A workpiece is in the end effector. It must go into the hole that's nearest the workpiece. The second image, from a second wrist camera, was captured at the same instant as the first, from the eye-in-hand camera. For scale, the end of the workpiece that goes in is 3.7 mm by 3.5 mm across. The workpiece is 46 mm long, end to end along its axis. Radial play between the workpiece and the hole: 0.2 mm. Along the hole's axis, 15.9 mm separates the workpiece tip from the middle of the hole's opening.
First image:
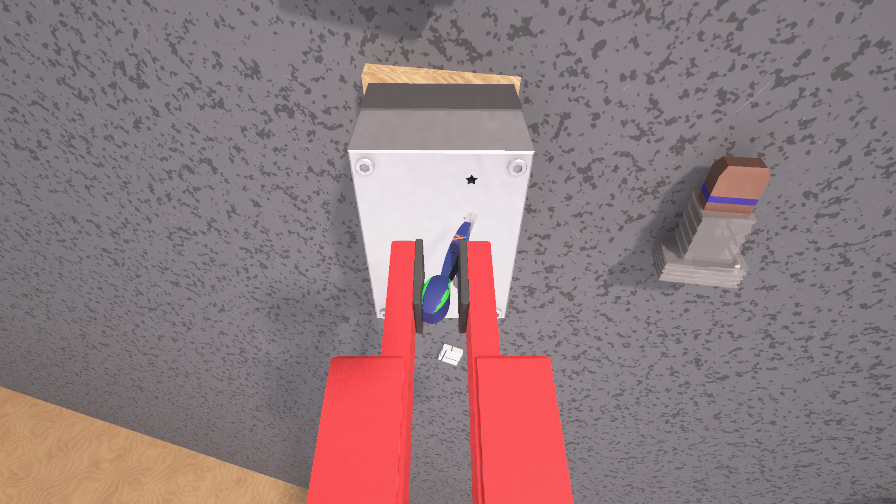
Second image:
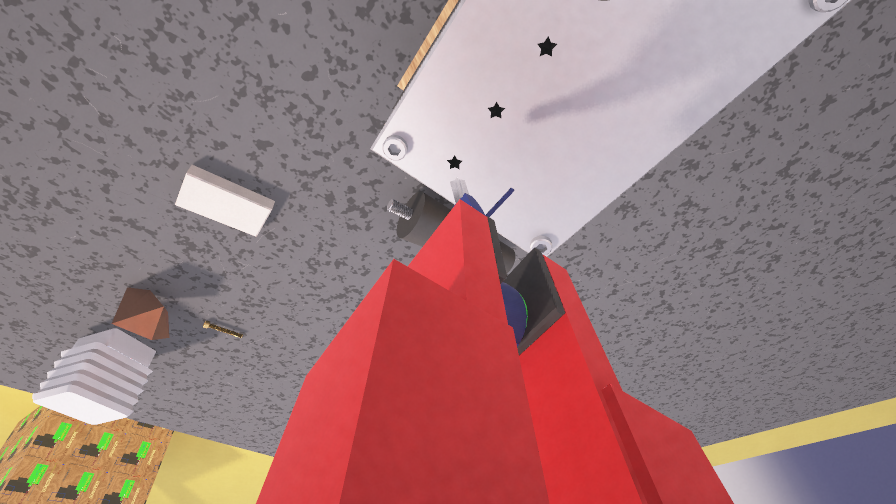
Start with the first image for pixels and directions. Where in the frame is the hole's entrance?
[471, 179]
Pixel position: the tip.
[473, 214]
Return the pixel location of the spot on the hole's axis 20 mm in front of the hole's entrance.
[474, 213]
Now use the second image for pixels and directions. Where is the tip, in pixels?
[457, 182]
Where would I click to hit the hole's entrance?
[454, 163]
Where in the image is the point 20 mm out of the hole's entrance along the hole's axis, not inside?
[446, 200]
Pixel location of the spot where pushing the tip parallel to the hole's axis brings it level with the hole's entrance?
[462, 153]
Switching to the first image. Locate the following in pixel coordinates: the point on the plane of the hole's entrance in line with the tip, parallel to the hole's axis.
[470, 188]
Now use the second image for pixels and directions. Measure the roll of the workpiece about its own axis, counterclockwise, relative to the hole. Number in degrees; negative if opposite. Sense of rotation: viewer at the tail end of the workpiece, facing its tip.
0.0
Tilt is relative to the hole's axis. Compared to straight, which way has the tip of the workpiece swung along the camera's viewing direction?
Toward the camera
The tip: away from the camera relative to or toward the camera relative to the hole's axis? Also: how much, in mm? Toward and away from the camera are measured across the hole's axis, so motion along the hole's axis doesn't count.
toward, 3 mm
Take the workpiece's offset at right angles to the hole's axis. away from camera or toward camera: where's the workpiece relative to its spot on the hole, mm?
toward camera, 3 mm
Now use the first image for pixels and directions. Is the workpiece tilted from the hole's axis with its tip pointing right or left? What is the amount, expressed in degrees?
right, 18.4°
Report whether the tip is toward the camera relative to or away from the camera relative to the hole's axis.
away
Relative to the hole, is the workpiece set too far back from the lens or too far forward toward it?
Too far back from the lens, 3 mm.
